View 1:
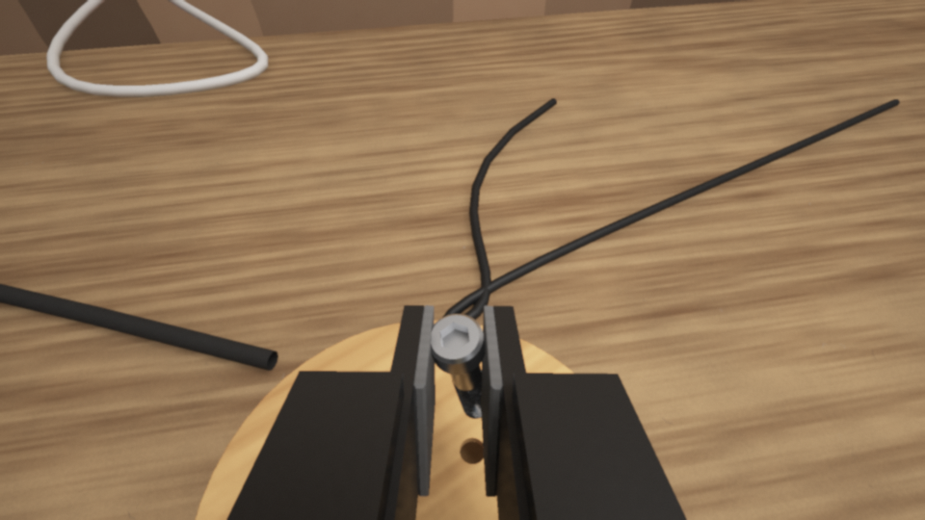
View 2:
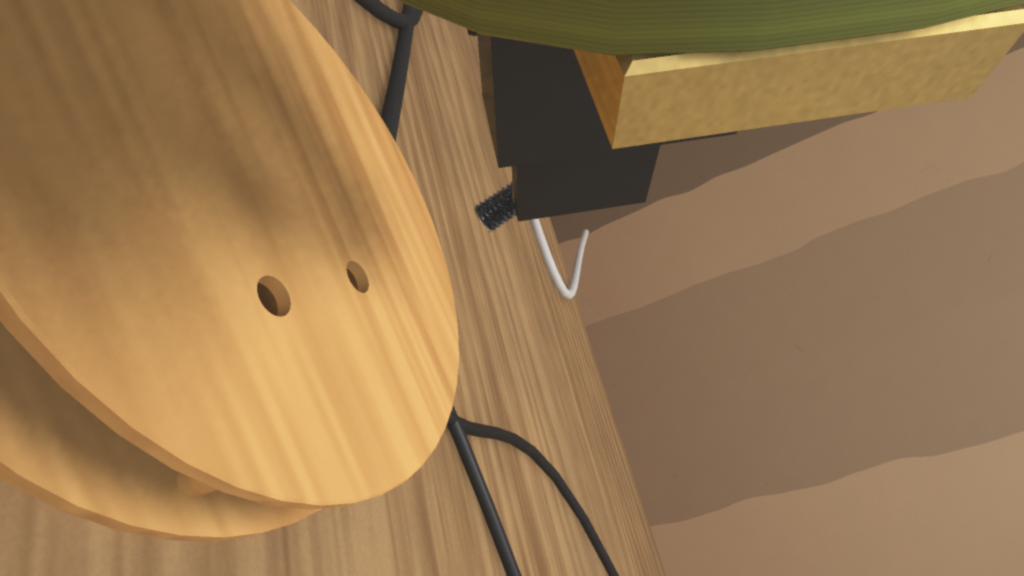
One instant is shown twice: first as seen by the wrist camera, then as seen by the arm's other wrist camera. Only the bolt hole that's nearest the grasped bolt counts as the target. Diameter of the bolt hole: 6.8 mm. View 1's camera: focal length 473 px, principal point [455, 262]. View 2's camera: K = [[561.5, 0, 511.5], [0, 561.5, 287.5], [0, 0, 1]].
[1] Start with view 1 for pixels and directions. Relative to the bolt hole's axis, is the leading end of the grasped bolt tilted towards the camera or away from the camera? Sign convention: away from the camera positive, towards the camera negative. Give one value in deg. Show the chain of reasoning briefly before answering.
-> Leading end at [476, 405]
30 mm back along its center line: [456, 340]
If it were straight, that would be at [481, 331]
The difference has a component of 10.7 px towards the camera
At about 5.15 px/mm, that's 10.7 / 5.15 = 2.1 mm
Its tail end leans asin(2.1 / 30) = 4° that way, so its leading end points away from the camera
=> 4
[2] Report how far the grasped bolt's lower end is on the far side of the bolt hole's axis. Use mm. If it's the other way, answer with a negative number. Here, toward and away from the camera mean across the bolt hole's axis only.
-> 0.0
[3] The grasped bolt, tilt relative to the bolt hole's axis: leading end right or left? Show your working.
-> Leading end at [476, 405]
30 mm back along its center line: [456, 340]
If it were straight, that would be at [481, 331]
The difference has a component of 24.8 px left
At about 5.99 px/mm, that's 24.8 / 5.99 = 4.1 mm
Its tail end leans asin(4.1 / 30) = 8° that way, so its leading end points right
=> right
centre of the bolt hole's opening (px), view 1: [472, 450]
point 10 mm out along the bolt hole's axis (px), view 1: [473, 436]
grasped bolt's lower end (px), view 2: [482, 219]
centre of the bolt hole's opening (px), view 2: [357, 276]
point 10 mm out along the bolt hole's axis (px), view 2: [400, 257]
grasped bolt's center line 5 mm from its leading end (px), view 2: [505, 204]
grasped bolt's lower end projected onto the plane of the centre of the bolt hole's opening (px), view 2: [357, 276]
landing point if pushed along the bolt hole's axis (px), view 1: [472, 450]
